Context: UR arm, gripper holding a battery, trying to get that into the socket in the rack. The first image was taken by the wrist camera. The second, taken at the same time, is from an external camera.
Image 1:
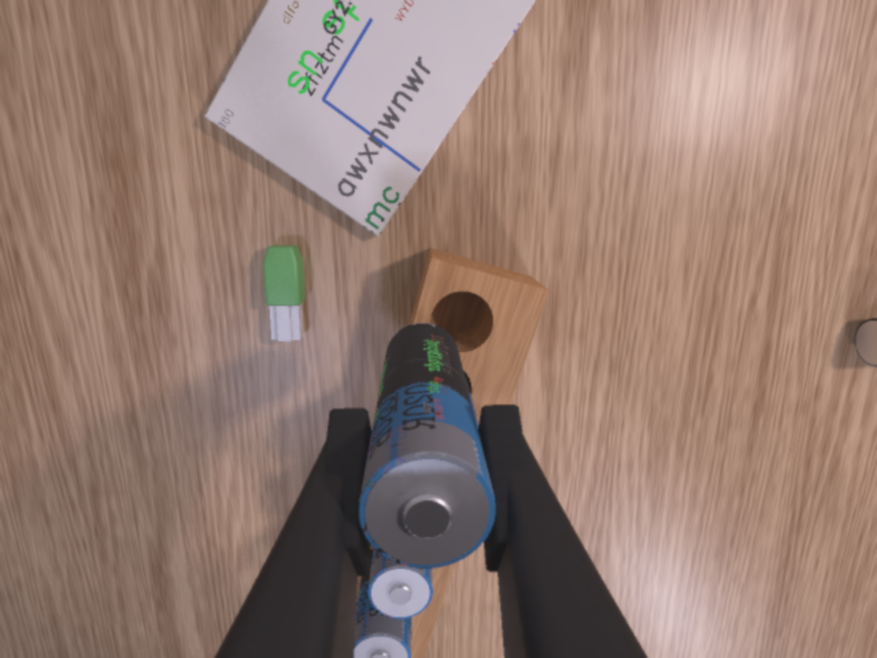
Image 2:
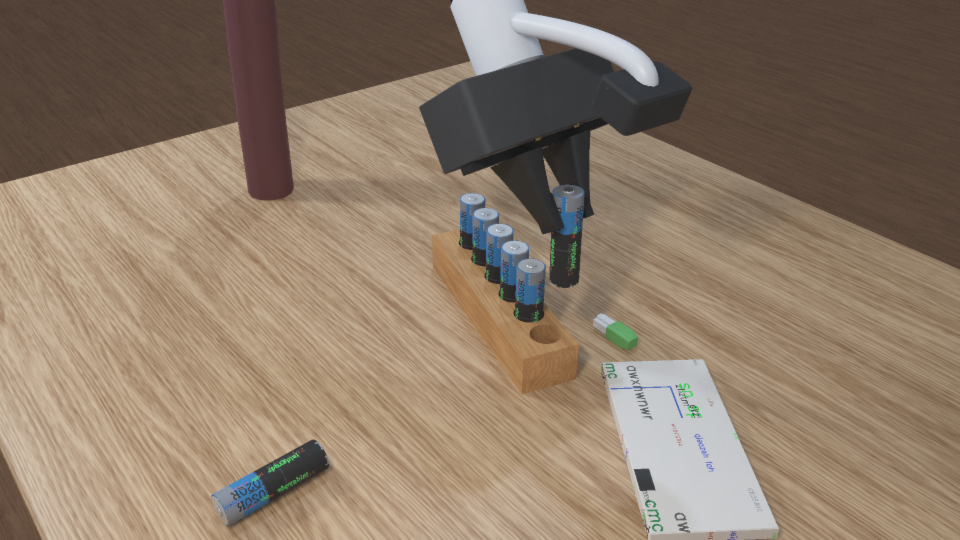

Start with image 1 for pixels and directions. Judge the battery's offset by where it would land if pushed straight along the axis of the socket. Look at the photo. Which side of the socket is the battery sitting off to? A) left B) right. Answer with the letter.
A
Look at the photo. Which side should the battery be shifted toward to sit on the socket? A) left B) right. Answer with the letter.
B
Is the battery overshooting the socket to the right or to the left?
left
